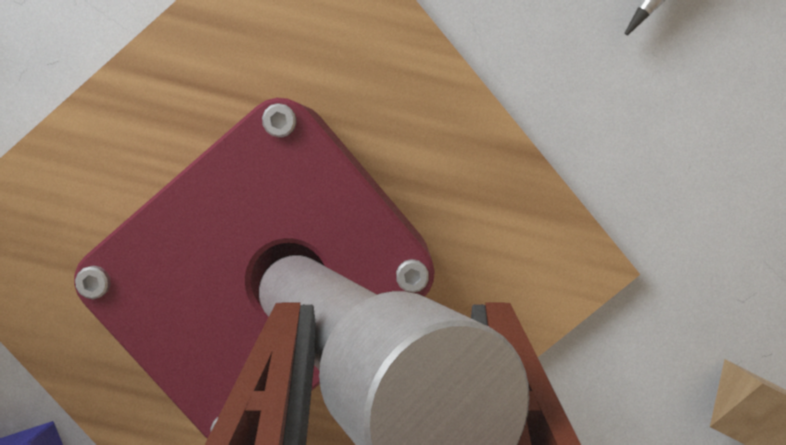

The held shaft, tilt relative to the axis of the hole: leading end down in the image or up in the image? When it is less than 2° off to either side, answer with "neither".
neither

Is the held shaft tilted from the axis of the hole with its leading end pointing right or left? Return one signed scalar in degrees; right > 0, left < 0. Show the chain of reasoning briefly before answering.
Leading end at x=292, y=289
50 mm back along its center line: x=381, y=357
If it were straight, that would be at x=237, y=369
The difference has a component of 141.2 px right
At about 7.65 px/mm, that's 141.2 / 7.65 = 18.5 mm
Its back end leans asin(18.5 / 50) = 22° that way, so its leading end points left
Answer: -22

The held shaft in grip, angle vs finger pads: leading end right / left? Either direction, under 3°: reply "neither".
Left

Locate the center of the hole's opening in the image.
x=288, y=281

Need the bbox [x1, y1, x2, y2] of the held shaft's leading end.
[266, 263, 318, 315]

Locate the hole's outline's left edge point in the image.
x=249, y=281

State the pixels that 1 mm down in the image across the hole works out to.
4.7

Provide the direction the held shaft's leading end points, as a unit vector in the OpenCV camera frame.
[-0.37, -0.09, 0.92]

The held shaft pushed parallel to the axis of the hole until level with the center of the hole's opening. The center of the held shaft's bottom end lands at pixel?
x=297, y=282
